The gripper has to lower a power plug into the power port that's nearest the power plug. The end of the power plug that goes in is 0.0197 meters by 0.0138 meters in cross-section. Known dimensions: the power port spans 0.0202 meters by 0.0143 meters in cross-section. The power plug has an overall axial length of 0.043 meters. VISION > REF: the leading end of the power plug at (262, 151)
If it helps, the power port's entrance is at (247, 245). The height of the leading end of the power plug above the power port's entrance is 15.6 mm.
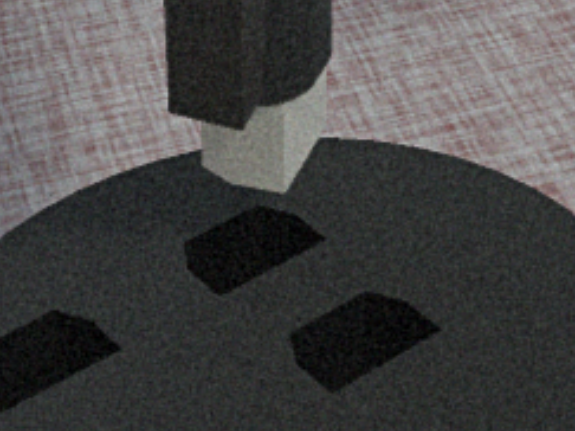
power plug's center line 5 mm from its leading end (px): (262, 123)
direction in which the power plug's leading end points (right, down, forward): [-0.03, 0.82, 0.58]
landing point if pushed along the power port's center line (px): (272, 231)
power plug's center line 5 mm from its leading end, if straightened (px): (259, 124)
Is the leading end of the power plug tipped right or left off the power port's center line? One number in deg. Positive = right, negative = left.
-4.6
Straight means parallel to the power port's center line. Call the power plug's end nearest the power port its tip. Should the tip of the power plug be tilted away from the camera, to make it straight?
Yes
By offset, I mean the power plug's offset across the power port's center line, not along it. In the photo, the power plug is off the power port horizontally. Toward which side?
The right side
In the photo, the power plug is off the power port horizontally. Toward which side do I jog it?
The left side
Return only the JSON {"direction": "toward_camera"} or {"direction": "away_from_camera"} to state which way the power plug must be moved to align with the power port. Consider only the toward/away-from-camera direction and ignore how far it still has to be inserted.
{"direction": "toward_camera"}
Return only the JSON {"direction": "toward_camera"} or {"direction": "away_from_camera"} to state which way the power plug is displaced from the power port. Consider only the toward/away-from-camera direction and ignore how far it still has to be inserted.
{"direction": "away_from_camera"}
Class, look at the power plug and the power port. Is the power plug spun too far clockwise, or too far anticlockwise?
anticlockwise
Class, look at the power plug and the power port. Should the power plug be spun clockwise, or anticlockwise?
clockwise
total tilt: 5.3°
